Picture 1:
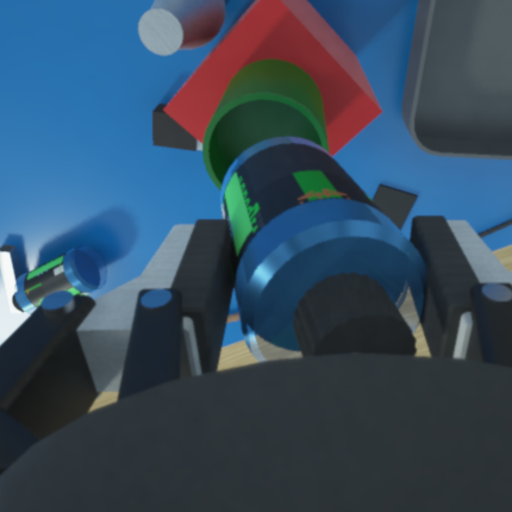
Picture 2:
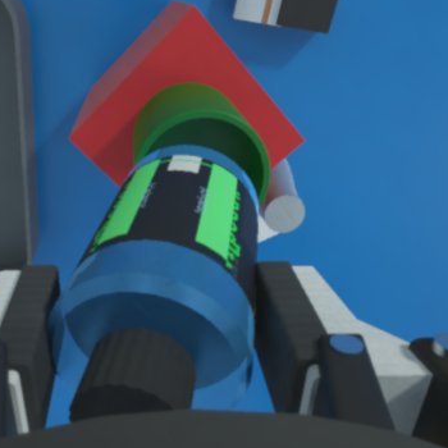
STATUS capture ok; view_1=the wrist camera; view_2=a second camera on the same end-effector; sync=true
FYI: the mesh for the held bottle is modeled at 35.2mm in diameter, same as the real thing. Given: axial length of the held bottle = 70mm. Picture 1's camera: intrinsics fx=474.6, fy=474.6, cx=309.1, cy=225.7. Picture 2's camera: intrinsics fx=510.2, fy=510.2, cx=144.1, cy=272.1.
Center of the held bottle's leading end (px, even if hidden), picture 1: (282, 195)
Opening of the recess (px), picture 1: (266, 156)
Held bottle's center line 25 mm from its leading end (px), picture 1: (301, 234)
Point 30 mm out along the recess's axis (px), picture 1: (259, 198)
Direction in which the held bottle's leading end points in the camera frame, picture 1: [-0.23, -0.42, 0.88]
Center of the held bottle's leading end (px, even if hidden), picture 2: (188, 208)
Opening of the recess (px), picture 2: (201, 180)
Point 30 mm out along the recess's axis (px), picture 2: (215, 220)
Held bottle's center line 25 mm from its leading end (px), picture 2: (173, 261)
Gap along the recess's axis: 25.6 mm
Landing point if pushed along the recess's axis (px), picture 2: (180, 176)
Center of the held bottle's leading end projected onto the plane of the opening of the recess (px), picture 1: (285, 159)

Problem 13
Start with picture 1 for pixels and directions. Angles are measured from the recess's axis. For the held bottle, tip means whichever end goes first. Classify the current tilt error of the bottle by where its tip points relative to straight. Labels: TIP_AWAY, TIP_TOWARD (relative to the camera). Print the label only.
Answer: TIP_AWAY

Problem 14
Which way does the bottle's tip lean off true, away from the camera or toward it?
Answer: Away

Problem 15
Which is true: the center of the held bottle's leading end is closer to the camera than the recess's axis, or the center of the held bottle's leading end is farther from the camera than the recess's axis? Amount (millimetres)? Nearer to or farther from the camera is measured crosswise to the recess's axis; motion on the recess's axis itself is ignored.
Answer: 0.5 mm farther

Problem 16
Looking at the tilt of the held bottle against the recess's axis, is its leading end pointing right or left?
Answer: Left

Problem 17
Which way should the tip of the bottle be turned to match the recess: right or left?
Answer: Right
